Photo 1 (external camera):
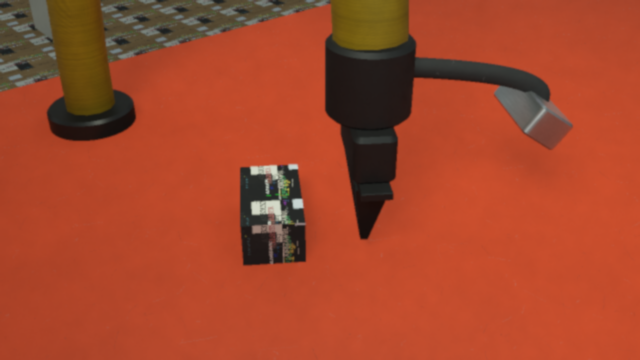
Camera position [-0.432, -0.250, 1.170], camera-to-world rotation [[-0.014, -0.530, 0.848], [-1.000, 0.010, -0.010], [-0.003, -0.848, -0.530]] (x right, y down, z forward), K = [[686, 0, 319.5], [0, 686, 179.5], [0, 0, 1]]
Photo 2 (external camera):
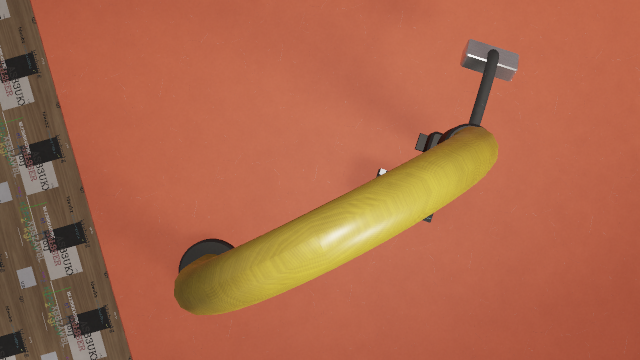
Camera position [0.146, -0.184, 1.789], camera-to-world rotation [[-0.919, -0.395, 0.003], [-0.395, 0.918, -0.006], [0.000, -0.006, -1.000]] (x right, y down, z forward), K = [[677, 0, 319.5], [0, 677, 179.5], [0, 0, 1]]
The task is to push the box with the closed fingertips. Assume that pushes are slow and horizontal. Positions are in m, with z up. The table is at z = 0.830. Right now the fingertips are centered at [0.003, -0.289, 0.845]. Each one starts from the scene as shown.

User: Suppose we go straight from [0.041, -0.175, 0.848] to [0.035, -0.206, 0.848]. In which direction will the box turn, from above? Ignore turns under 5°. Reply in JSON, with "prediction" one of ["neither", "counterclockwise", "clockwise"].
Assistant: {"prediction": "neither"}

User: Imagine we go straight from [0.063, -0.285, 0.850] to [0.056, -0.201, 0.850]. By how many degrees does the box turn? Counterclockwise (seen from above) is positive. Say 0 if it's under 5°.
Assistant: 38

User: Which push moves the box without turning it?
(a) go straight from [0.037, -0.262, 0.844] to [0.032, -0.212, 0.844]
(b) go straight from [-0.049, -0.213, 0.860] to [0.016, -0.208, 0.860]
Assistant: (a)

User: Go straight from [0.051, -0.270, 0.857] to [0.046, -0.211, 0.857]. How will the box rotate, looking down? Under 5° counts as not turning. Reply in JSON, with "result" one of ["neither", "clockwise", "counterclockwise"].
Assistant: {"result": "counterclockwise"}

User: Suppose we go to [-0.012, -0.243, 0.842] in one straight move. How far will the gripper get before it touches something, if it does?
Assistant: About 0.042 m

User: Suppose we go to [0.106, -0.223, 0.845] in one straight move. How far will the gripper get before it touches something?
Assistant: About 0.086 m
